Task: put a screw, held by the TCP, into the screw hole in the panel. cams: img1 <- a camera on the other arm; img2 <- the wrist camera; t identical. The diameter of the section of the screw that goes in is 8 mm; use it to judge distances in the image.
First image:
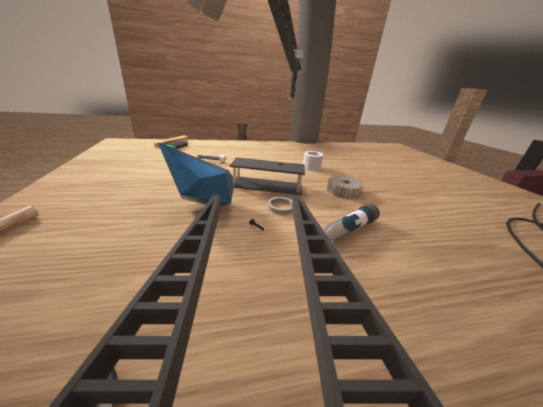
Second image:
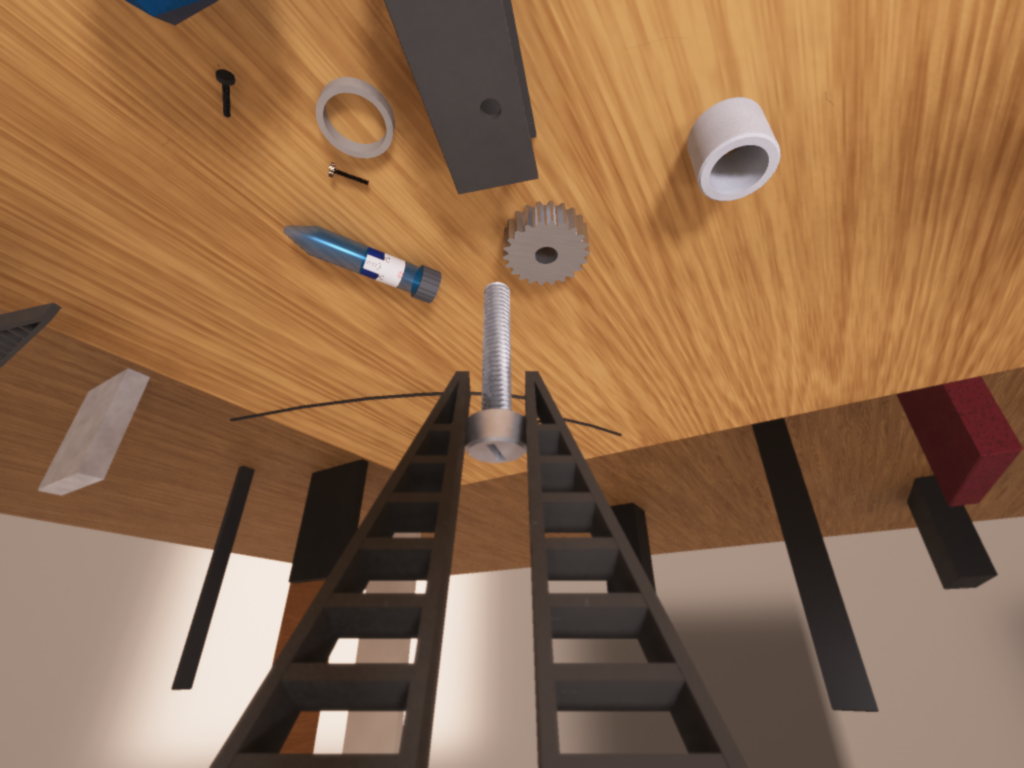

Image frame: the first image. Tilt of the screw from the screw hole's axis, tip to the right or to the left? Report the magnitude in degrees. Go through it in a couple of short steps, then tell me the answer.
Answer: Tip at (292, 98)
50 mm back along its center line: (296, 52)
If it were straight, that would be at (297, 52)
The difference has a component of 0.5 px to the left
At about 0.85 px/mm, that's 0.5 / 0.85 = 0.6 mm
Its tail end leans asin(0.6 / 50) = 1° that way, so its tip points to the right
So: 1 degree right
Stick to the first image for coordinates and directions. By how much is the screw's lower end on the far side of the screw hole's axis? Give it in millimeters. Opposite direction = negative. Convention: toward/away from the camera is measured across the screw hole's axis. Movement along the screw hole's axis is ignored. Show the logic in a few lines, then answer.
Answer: The first image: tip at (292, 98), screw hole at (281, 164)
The second image: tip at (496, 290), screw hole at (490, 109)
Let g be the gap along the axis, d the offset away from the first image's camera, and s the offset to the right in the first image
s ≈ 5.0 mm
In the first image it looks 84.4 mm out along the axis: 0.95 g + 0.32 d = 84.4
In the second image it looks 4.0 mm across the axis (right is positive): 0.95 d + 0.32 s = 4.0
Solving: g = 88.0 mm, d = 2.5 mm
So: 2.5
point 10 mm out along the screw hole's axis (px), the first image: (281, 157)
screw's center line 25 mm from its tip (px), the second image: (496, 359)
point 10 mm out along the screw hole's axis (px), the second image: (490, 124)
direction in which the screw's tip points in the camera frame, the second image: [-0.01, -0.86, 0.52]
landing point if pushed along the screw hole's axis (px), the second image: (500, 120)
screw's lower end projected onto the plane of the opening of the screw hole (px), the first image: (284, 164)
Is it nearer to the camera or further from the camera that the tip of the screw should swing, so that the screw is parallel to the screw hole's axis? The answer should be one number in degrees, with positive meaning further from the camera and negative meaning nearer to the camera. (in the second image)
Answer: -1
